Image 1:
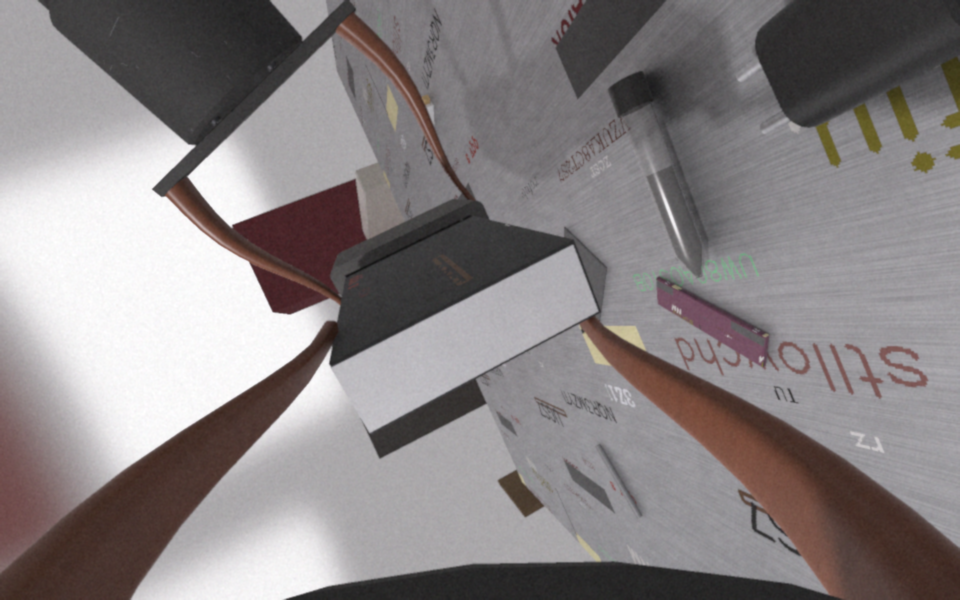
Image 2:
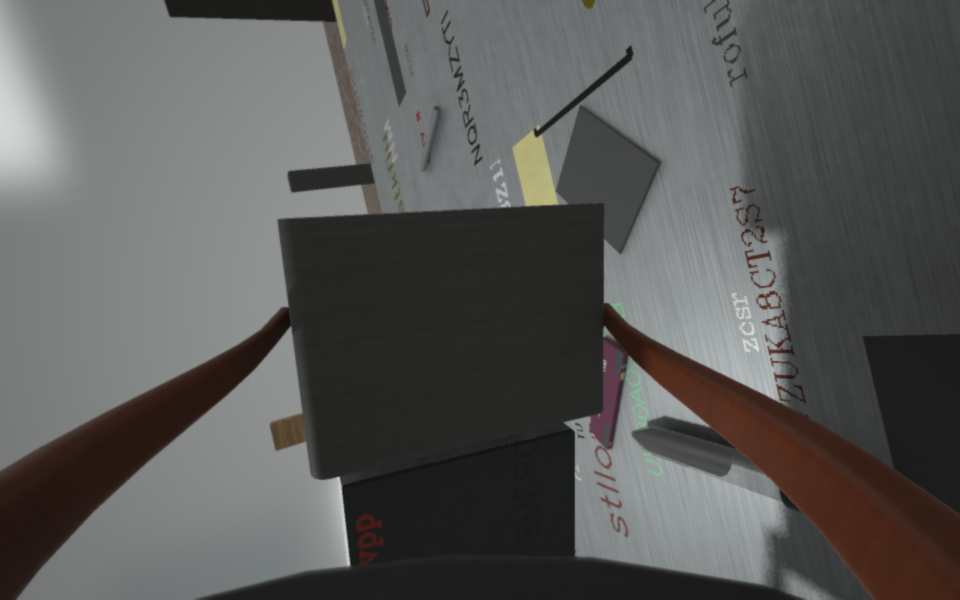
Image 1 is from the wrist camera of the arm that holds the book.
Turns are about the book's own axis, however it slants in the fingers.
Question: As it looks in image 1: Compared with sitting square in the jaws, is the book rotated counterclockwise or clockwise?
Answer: Counterclockwise

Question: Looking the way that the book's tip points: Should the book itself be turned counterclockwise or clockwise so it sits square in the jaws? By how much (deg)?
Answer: Clockwise, 22 deg

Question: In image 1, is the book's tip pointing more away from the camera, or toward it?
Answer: Away
